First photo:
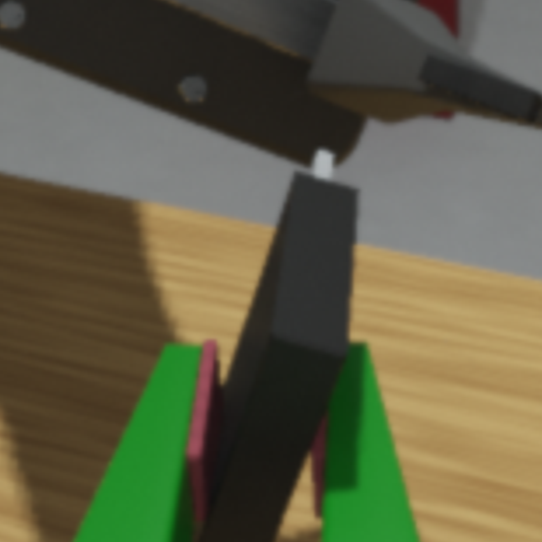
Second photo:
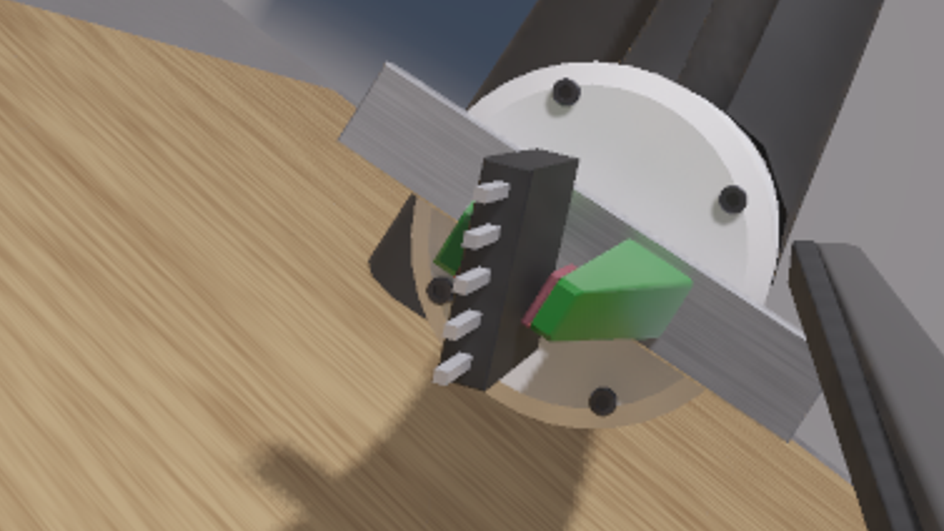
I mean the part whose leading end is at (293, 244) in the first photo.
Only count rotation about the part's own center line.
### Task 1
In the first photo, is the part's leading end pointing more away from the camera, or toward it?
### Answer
Away

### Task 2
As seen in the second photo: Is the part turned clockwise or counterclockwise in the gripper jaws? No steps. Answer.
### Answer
Counterclockwise

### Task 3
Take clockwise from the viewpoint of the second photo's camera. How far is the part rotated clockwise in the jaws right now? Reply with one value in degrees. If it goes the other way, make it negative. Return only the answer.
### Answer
-19
